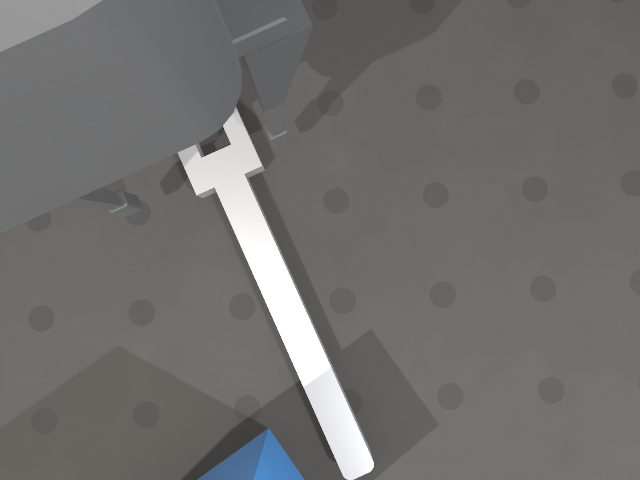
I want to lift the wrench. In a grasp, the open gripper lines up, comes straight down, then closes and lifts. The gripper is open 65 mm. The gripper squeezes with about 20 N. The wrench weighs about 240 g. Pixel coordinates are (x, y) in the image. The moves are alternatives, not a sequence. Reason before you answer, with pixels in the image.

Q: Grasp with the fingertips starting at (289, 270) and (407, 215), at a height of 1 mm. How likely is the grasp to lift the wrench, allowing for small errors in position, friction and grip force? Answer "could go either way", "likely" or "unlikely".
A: Way in: a finger hits the wrench at (284, 266).
Answer: unlikely

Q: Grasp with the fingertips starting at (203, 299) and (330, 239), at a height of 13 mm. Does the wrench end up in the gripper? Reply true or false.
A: Way in: clear.
Between the pads: nothing. They close 4 mm short of it.
Answer: false
